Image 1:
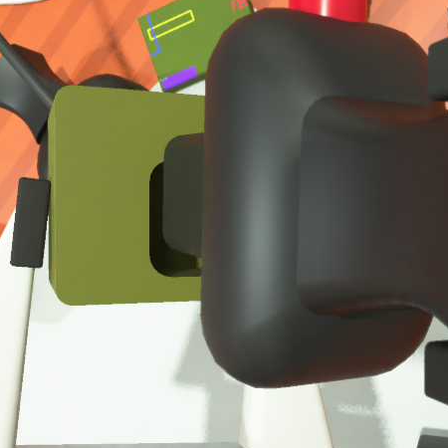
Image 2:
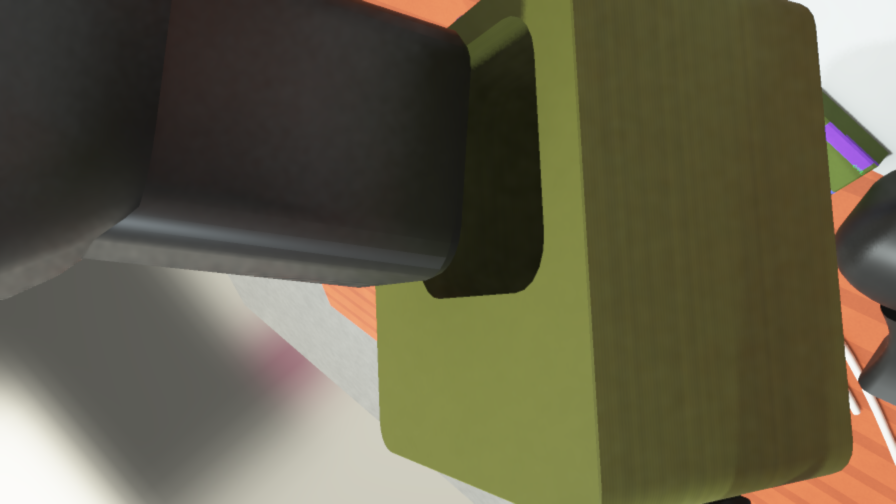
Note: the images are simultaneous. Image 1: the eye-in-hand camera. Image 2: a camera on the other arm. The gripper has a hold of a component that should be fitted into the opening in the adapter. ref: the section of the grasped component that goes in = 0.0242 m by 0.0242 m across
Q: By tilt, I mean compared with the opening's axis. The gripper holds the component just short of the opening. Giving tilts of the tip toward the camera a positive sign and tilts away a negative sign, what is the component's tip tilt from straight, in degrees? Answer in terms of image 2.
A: -2°
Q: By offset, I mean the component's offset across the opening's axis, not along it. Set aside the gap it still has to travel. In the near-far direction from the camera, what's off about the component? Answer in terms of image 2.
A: It's too far from the camera.
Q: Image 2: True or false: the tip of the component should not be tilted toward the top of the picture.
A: False
